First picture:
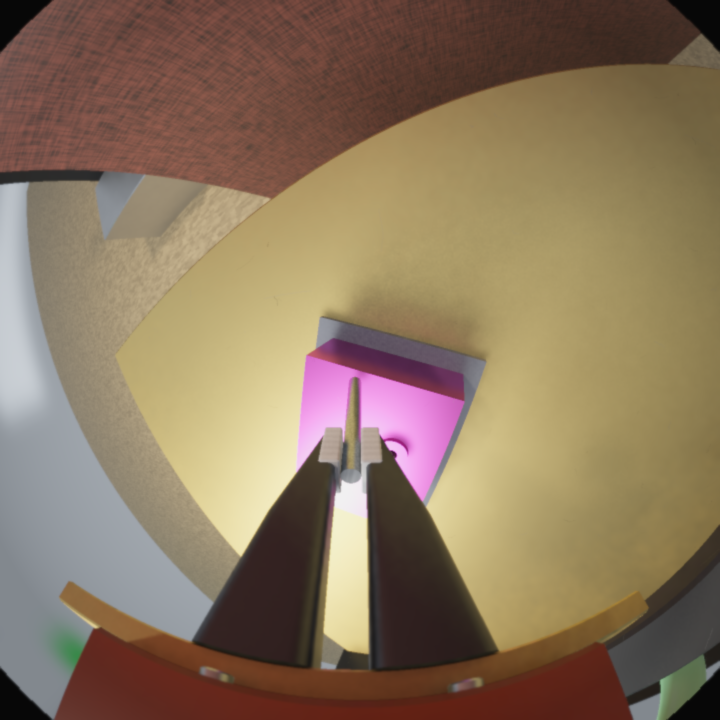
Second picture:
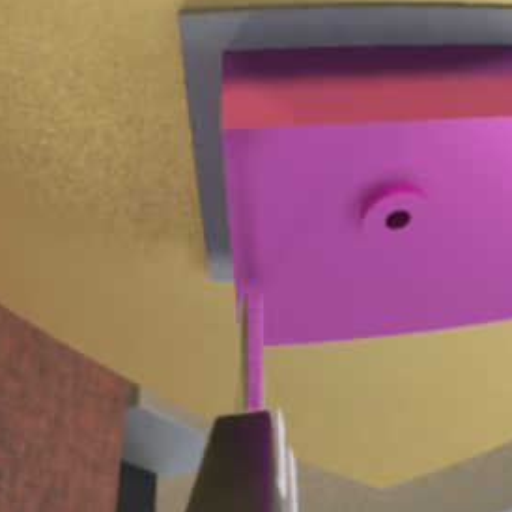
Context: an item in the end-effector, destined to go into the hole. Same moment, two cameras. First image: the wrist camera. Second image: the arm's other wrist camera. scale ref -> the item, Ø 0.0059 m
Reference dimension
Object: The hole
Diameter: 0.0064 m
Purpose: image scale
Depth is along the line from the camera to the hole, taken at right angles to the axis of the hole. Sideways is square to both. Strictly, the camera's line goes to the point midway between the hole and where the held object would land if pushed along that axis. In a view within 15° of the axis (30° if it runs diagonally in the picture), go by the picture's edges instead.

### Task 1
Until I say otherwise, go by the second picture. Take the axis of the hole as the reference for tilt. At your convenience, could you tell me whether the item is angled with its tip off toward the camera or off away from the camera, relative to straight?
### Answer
Away

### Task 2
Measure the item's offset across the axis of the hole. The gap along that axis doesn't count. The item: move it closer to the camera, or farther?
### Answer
Closer

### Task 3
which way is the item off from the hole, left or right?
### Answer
left
